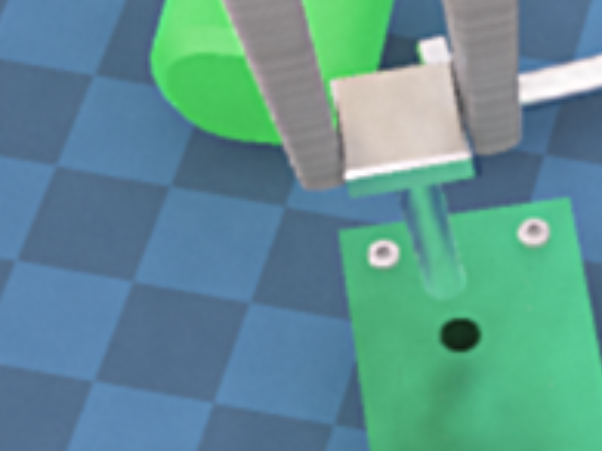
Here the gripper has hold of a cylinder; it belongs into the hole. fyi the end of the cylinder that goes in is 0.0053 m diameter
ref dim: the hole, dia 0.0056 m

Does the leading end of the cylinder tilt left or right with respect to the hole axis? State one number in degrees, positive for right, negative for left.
+2
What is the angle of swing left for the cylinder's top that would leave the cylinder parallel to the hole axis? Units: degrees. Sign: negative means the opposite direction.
-2
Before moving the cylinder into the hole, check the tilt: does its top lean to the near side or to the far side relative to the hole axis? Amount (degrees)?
0 degrees
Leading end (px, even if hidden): (445, 284)
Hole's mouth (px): (460, 334)
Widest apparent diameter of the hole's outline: 42 px
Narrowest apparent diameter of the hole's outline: 35 px
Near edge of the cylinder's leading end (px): (448, 298)
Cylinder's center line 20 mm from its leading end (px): (418, 187)
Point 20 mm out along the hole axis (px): (441, 242)
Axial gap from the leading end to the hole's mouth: 10.9 mm
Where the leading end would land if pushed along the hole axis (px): (455, 333)
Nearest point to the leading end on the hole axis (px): (450, 285)
